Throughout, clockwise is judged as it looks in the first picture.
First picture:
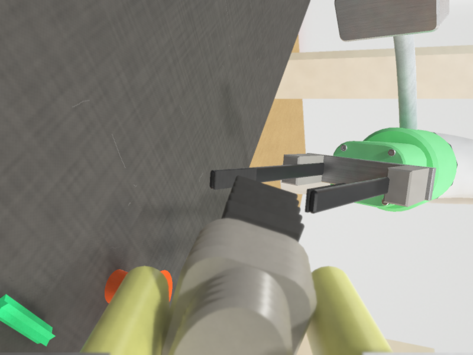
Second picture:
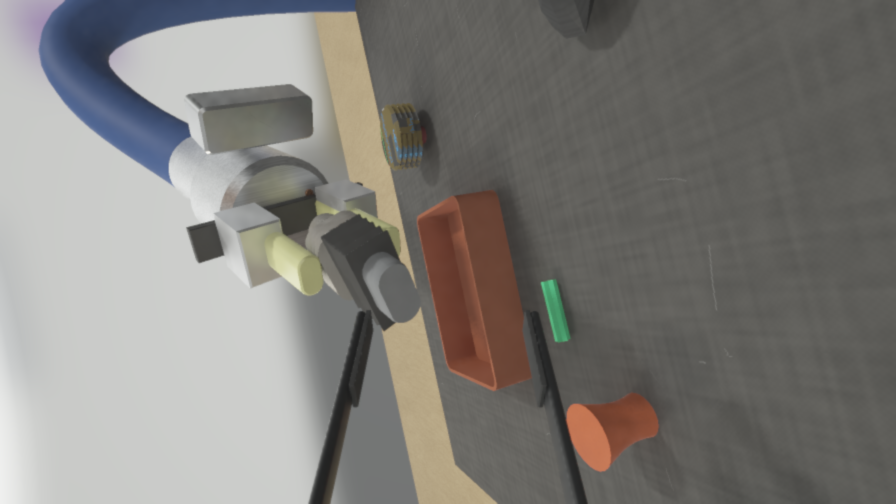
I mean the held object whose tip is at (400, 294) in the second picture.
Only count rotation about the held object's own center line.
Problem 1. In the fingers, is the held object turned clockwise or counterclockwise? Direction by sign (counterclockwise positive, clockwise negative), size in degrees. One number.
-16.8

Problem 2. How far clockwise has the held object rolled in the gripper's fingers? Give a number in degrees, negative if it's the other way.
+16.8
